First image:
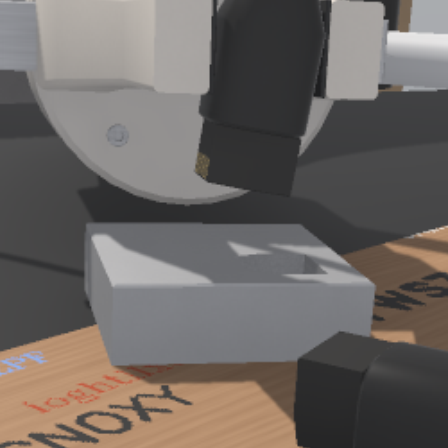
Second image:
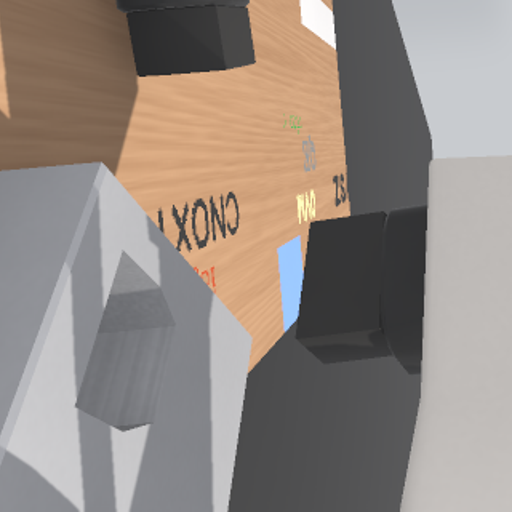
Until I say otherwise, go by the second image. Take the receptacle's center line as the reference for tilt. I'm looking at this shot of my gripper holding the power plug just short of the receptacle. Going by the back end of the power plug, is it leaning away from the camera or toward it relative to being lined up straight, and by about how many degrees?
Toward the camera, 8°
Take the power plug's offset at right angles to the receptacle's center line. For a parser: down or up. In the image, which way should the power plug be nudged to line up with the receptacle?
down
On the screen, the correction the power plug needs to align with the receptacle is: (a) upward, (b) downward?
(b) downward
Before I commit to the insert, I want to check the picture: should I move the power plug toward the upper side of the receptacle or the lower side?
Move it toward the lower side in the picture.
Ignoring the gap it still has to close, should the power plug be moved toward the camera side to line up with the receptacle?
Yes
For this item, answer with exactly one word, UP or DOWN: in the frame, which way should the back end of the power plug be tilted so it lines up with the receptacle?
DOWN
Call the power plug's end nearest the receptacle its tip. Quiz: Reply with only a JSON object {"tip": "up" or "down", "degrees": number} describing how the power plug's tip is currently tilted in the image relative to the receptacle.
{"tip": "down", "degrees": 2}
